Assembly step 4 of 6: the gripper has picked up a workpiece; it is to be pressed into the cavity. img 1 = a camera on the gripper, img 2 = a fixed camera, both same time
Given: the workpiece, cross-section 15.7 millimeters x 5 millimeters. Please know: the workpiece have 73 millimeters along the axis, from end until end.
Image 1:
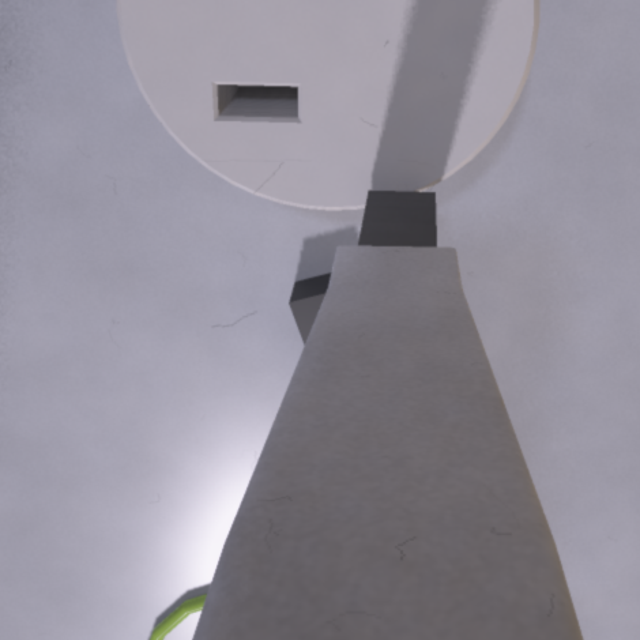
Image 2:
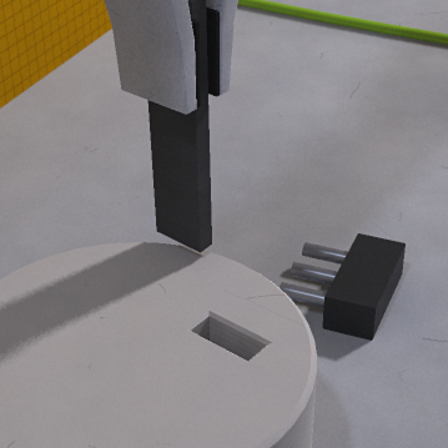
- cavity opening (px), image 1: (257, 102)
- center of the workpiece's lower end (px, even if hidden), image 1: (401, 199)
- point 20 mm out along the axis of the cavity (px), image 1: (240, 129)
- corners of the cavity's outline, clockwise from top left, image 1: (215, 85), (297, 87), (298, 119), (217, 117)
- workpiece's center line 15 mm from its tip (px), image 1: (399, 224)
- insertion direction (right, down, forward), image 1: [-0.01, -0.34, 0.94]
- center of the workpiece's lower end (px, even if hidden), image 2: (184, 240)
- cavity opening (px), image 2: (228, 335)
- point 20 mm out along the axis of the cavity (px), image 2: (227, 270)
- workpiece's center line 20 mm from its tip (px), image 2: (181, 179)
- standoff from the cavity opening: 0.18 cm
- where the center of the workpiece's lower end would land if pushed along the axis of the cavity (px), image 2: (184, 245)
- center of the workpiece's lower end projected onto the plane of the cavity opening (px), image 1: (401, 196)

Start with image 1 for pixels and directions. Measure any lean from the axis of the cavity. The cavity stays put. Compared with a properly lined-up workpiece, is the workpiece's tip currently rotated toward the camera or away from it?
The tip is rotated 2° away from the camera.

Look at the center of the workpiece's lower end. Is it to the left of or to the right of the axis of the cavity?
right

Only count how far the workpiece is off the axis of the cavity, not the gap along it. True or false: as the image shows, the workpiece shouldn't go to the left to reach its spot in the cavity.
False

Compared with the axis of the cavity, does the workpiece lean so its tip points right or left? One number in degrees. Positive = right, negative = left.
1

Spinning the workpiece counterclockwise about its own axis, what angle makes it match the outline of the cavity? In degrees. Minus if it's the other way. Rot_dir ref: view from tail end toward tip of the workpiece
0

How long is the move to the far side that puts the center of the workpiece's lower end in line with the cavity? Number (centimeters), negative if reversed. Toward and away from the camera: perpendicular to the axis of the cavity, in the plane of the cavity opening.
-1.32

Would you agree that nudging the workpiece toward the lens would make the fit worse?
No
